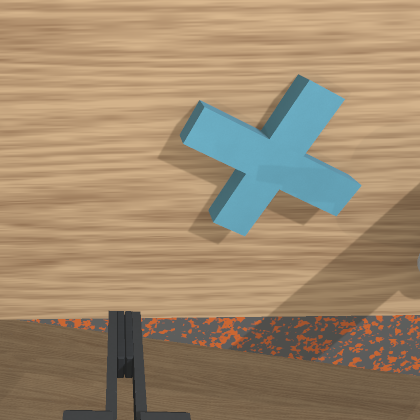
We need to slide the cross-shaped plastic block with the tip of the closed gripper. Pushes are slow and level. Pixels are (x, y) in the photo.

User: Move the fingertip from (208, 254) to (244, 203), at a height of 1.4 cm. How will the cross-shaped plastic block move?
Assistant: It slides along with almost no turn.

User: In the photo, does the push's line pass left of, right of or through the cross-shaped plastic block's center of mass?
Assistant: Through it

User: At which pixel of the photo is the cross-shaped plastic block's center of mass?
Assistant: (270, 159)

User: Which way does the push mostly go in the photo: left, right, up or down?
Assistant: up
